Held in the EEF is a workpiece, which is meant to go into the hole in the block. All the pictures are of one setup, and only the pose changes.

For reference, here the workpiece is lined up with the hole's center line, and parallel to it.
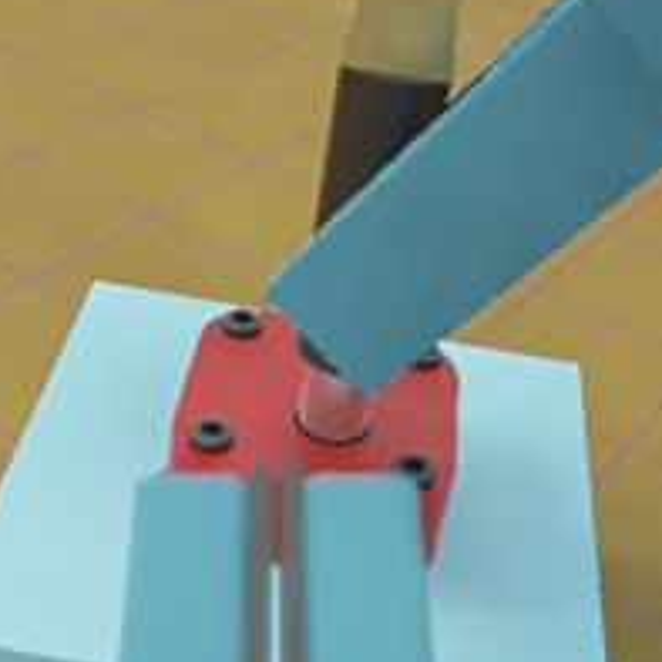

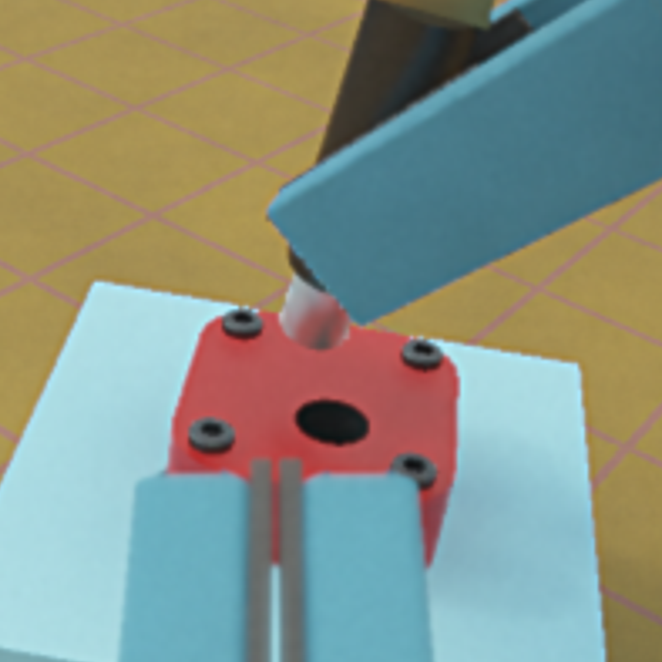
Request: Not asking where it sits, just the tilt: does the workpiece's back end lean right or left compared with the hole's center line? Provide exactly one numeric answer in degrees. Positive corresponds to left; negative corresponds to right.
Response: -8

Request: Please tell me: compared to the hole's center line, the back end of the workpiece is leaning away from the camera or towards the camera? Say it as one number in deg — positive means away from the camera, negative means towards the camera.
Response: -10
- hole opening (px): [332, 422]
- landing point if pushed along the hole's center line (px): [303, 389]
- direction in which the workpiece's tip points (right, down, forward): [-0.23, 0.68, 0.70]
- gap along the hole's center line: 10 mm

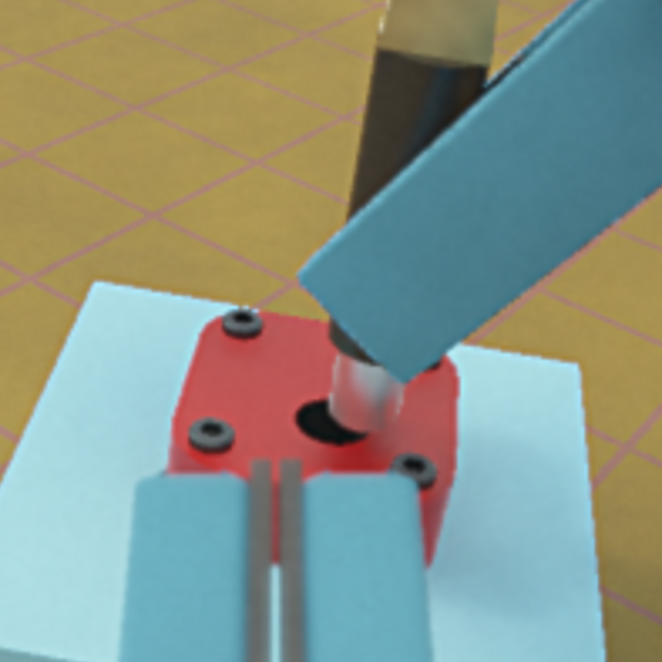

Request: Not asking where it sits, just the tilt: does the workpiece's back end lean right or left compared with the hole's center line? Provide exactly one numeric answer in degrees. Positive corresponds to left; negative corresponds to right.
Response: 0

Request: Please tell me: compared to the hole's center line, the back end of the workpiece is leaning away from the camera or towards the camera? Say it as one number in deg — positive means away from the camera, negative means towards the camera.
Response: 0
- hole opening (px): [332, 422]
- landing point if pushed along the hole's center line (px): [359, 429]
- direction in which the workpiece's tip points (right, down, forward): [-0.12, 0.82, 0.57]
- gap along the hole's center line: 3 mm
